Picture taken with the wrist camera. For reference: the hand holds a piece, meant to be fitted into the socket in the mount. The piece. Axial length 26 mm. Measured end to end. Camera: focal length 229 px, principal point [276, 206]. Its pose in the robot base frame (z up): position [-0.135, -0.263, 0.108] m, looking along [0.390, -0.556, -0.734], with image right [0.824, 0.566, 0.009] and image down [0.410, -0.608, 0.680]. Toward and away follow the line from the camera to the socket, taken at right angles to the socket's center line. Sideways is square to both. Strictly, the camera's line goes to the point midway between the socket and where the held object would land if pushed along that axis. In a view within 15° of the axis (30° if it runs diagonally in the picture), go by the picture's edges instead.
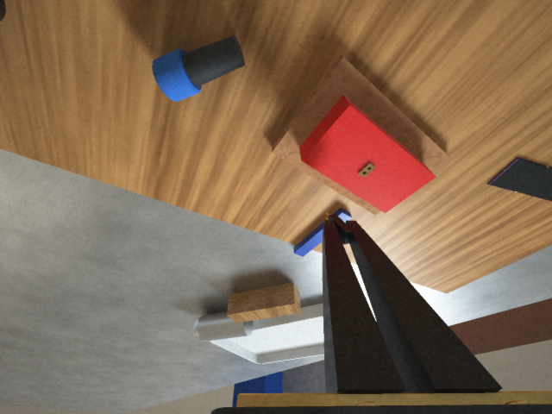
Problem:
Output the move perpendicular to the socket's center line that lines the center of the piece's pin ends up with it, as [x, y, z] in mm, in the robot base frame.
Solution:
[2.0, 33.4, 0.0]

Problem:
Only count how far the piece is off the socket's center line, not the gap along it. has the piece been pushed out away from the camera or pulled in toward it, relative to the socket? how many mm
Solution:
pushed out away from the camera, 14.6 mm

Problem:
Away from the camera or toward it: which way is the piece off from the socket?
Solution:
away

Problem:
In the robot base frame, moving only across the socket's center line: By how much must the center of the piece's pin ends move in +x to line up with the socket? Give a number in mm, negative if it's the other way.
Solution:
2.0

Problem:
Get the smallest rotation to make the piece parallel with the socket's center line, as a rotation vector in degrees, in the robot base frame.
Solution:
[21, -4, 0]

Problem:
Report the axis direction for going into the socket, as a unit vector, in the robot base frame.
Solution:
[0.00, 0.00, -1.00]

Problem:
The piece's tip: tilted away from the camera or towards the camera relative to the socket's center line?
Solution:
away

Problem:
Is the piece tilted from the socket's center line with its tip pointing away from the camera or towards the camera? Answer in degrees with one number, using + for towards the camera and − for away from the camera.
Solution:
-7.7

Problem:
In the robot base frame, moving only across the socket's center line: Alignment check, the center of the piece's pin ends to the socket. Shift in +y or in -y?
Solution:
+y

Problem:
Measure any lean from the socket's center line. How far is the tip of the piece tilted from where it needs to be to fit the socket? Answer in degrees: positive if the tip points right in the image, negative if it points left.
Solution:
-20.4°

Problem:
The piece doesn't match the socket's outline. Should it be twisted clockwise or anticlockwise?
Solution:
clockwise

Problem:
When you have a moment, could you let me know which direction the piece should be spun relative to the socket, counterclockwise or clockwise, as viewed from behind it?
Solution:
Clockwise
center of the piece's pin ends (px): [326, 215]
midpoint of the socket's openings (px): [366, 170]
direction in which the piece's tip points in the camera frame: [-0.27, -0.43, 0.86]
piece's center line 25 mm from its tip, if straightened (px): [334, 248]
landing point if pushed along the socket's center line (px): [324, 205]
